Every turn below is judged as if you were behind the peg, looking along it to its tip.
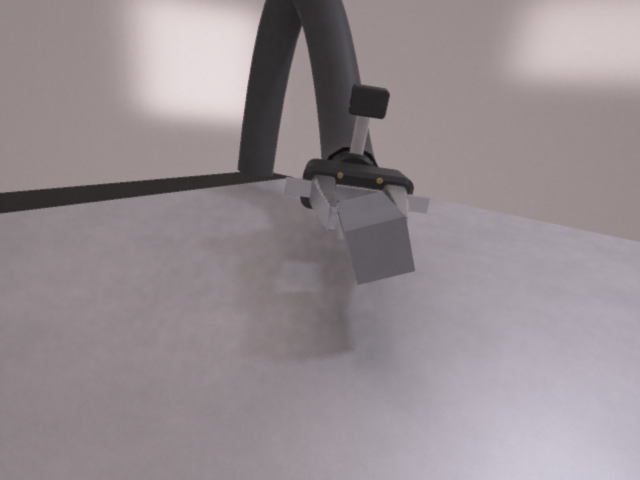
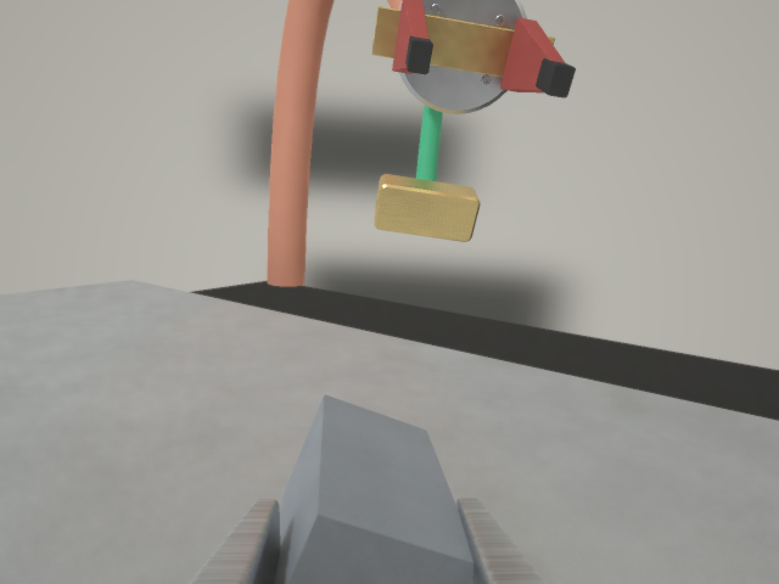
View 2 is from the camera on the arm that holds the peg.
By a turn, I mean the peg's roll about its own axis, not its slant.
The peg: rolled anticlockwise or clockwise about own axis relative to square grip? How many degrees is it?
Clockwise, 22°
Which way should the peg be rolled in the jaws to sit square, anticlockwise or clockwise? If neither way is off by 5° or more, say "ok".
Anticlockwise
